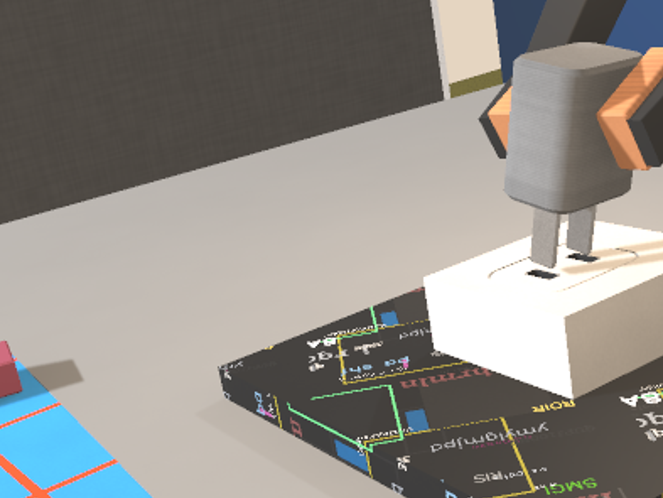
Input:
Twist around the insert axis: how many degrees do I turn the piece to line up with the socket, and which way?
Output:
7°, clockwise
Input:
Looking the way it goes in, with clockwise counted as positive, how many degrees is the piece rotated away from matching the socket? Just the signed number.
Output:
-7
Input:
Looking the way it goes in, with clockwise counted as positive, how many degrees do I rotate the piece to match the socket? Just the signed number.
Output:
+7
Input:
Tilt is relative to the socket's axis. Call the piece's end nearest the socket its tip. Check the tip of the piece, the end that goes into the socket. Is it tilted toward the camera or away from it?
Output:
Away from it
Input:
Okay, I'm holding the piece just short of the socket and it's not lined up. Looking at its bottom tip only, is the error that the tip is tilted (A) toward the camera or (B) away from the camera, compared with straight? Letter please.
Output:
B
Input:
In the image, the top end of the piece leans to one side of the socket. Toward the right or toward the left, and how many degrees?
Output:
Toward the right, 11°
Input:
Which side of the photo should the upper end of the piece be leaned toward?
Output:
The left.
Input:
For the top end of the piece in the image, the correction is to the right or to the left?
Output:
left
